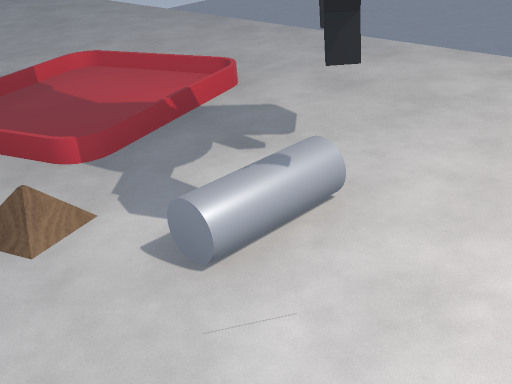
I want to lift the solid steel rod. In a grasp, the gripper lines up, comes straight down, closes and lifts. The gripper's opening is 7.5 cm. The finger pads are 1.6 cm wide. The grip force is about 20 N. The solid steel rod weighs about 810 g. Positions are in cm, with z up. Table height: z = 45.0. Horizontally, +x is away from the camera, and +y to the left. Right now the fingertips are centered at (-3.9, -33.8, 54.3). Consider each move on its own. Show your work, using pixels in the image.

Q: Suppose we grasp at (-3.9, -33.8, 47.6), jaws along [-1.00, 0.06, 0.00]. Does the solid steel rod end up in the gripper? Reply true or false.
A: Open fingertips: (346, 188) and (338, 136)
Their height above the table: 2.6 cm
Way in: clear.
The fingers overlap it by 0.9 cm from their tips.
They meet a corner or a slope.
That's too steep for friction to hold.
Answer: false

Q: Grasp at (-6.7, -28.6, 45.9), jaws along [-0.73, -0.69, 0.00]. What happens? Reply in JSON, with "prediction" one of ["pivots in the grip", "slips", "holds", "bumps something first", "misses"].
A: Open fingertips: (208, 197) and (303, 236)
Their height above the table: 0.9 cm
Way in: clear.
The fingers overlap it by 2.7 cm from their tips.
Width at the pads: 3.6 cm
Once gripped, the pads press on it head-on.
Weight: about 810 g
Center of mass: (261, 195), 0.8 cm horizontally from the middle of where it's gripped
The pads can hold that.
Answer: {"prediction": "holds"}
